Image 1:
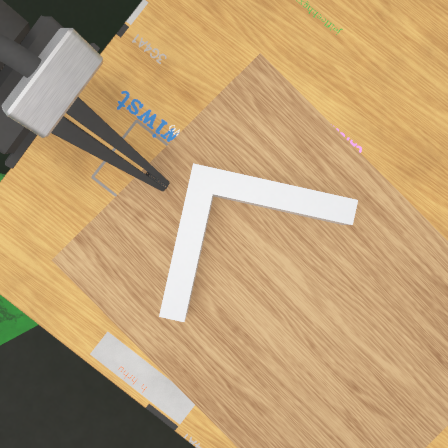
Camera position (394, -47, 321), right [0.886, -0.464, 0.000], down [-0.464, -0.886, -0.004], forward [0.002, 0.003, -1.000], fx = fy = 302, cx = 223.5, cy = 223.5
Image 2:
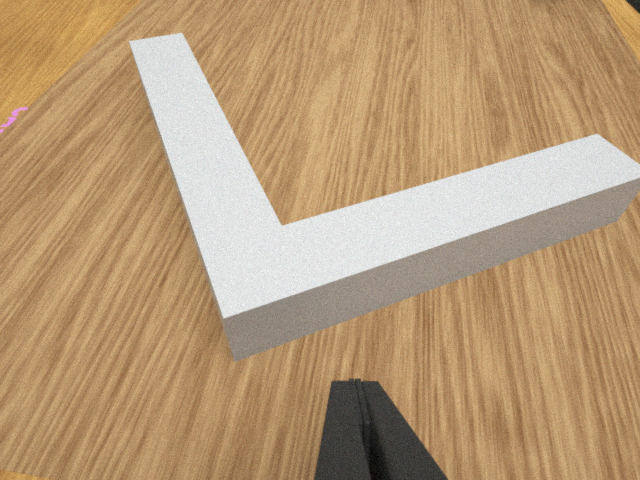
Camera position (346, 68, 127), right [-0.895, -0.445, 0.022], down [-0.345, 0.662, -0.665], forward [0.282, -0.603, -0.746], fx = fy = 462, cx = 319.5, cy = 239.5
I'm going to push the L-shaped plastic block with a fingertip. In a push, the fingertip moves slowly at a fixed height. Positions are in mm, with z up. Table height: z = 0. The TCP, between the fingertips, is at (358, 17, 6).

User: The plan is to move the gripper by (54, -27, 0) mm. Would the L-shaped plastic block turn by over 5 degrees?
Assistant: Yes.
